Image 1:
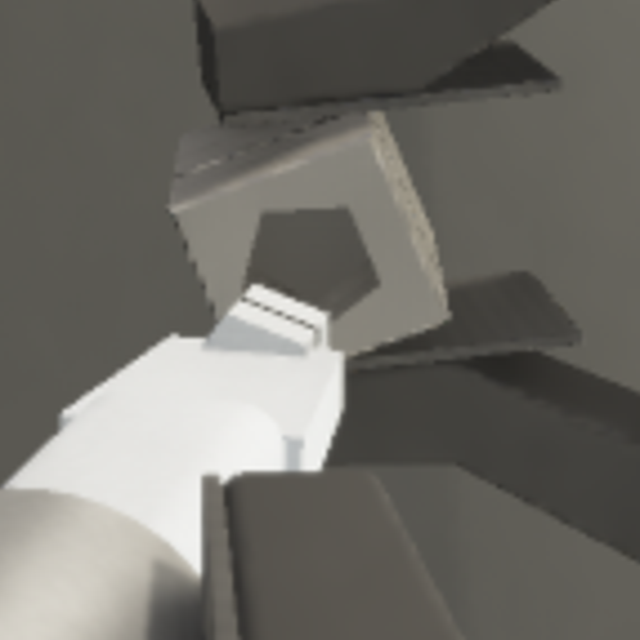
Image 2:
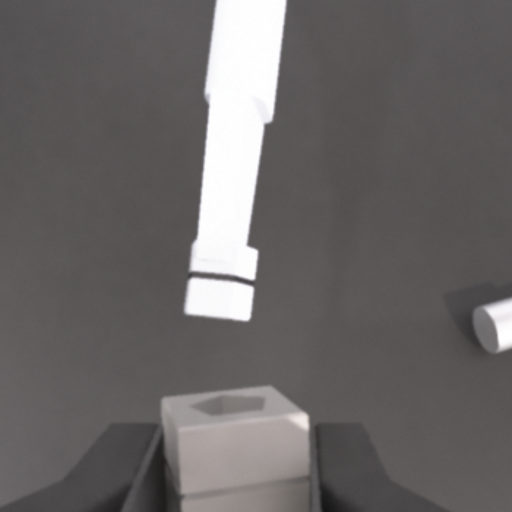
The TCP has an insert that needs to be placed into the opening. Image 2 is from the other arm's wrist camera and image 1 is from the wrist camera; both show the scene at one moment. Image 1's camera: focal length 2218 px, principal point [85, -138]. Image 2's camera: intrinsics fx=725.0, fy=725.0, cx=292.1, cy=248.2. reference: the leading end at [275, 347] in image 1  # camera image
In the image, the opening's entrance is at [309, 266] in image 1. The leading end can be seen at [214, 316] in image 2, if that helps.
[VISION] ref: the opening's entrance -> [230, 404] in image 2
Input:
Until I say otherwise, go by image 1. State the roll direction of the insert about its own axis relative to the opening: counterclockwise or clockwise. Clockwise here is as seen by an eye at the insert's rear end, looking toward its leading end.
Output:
clockwise
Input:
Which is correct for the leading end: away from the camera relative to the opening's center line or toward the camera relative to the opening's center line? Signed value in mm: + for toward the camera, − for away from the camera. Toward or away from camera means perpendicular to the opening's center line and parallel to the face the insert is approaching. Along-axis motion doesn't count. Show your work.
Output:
Image 1: leading end at [275, 347], opening at [309, 266]
Image 2: leading end at [214, 316], opening at [230, 404]
Let g be the gap along the axis, d the offset away from image 1's camera, and s the offset to the right in image 1
s ≈ -2.9 mm
In image 1 it looks 6.5 mm out along the axis: 0.34 g + 0.94 d + 0.02 s = 6.5
In image 2 it looks 13.3 mm out along the axis: 0.97 g + 0.04 d - 0.24 s = 13.3
Solving: g = 12.9 mm, d = 2.3 mm
So: -2.3
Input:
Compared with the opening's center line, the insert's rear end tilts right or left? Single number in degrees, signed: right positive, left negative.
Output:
-11
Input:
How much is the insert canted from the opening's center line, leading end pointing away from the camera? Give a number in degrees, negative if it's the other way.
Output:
8
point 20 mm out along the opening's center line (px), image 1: [312, 354]
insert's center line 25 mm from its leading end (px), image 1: [206, 432]
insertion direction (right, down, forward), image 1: [0.09, -0.16, 0.98]
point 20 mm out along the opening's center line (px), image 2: [223, 270]
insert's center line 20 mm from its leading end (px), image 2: [229, 188]
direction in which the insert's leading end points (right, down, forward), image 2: [-0.11, 0.99, -0.14]
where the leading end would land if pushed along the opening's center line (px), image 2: [218, 399]
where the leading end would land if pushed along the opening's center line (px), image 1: [276, 291]
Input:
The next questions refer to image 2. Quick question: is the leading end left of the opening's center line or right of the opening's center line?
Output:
left
